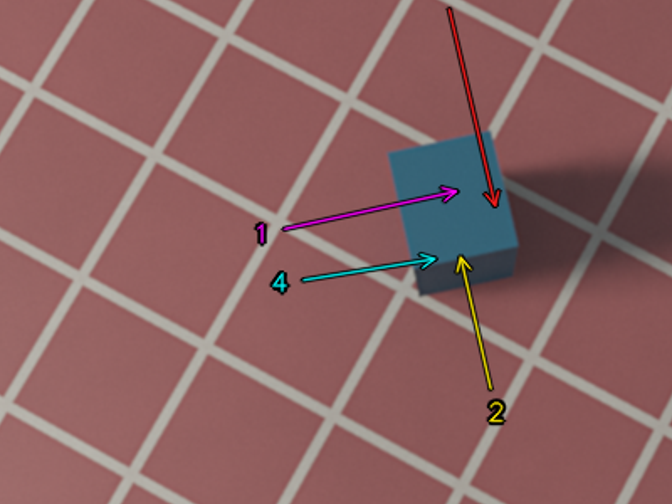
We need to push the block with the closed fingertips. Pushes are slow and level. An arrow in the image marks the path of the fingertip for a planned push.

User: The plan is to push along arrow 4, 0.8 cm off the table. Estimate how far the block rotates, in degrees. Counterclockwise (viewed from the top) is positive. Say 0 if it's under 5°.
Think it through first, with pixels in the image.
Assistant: The push goes from (303, 280) to (434, 259).
In the image, it goes mostly right.
The center of mass is at (453, 218). Projected to the push's height, it's at (453, 226).
The push's line passes below the center of mass.
Pushing right, below the center of mass, turns it counterclockwise.
Answer: 27
